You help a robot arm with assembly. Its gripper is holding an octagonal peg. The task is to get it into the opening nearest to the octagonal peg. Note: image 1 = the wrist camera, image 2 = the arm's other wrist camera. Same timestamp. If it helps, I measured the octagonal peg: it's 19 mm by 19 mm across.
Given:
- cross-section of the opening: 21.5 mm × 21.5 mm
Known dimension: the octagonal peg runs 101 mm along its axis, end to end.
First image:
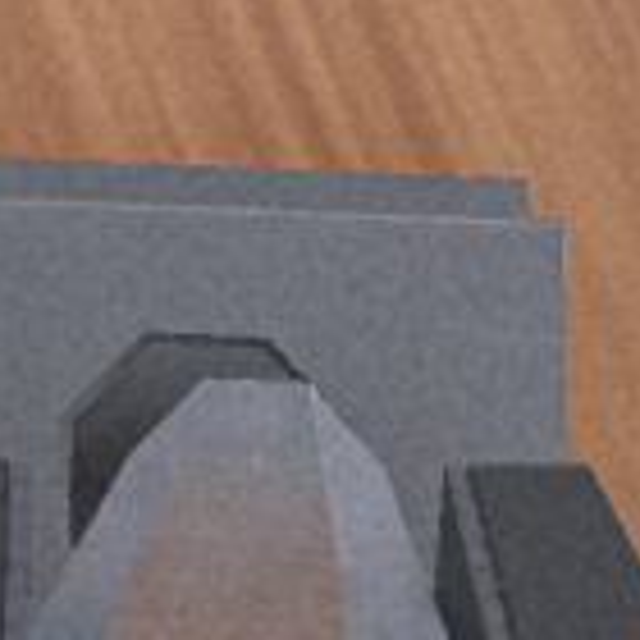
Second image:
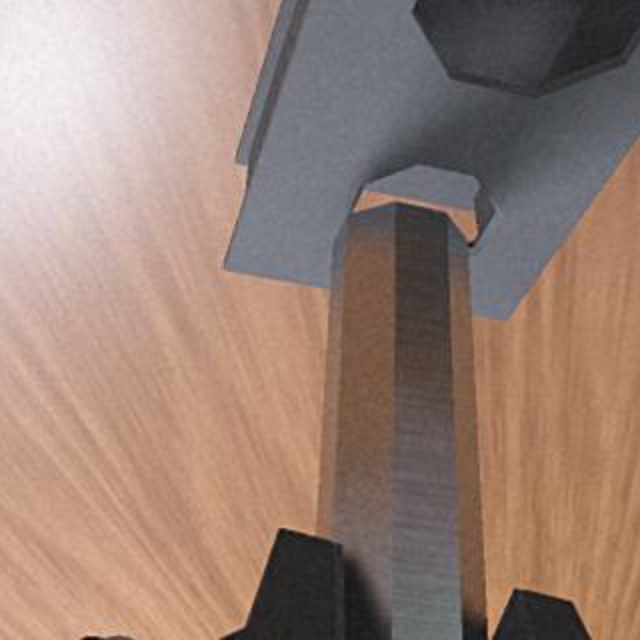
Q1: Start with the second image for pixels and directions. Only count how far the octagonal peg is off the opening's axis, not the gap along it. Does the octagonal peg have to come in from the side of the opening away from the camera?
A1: No

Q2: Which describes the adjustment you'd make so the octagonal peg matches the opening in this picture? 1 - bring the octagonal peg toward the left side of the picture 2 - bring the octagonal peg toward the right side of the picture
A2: 2

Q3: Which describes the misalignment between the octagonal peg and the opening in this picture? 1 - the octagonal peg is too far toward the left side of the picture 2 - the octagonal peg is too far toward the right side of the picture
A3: 1

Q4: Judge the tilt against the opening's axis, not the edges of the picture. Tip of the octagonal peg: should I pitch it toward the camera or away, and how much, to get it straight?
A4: Away, 6°

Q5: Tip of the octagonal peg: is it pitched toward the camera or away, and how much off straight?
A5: Toward, 6°

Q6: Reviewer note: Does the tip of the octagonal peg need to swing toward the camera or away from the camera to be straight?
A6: The tip needs to swing 6° away from the camera.

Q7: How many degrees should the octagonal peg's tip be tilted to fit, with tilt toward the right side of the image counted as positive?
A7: -3°
